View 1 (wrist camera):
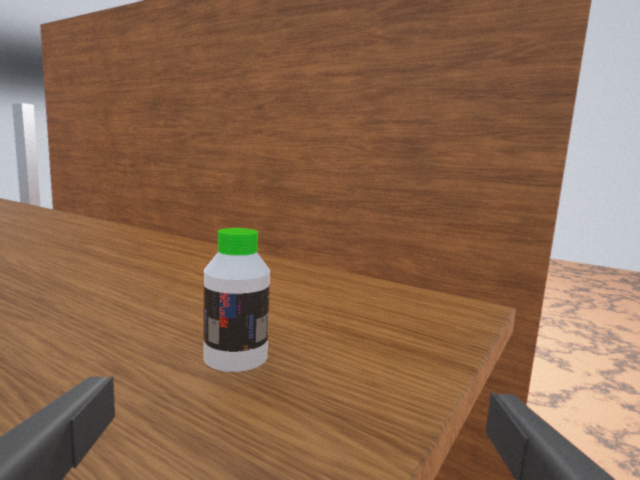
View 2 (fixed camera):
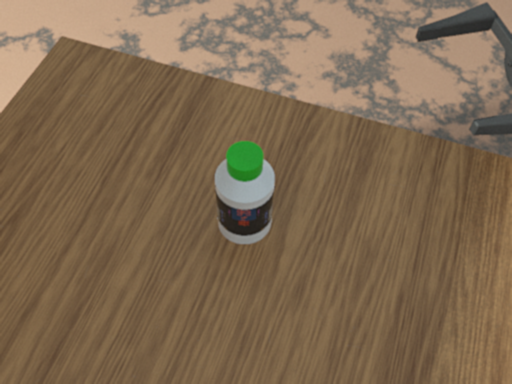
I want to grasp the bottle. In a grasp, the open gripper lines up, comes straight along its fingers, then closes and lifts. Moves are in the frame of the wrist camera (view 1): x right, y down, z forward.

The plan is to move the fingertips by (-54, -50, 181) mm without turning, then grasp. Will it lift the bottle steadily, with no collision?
Yes

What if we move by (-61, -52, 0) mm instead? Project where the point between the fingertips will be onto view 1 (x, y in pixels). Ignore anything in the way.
(88, 223)

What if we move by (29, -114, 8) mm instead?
(400, 18)

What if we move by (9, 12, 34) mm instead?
(332, 400)

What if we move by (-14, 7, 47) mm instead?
(272, 377)

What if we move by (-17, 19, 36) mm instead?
(260, 419)

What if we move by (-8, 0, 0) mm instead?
(275, 404)

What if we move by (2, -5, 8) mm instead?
(310, 379)
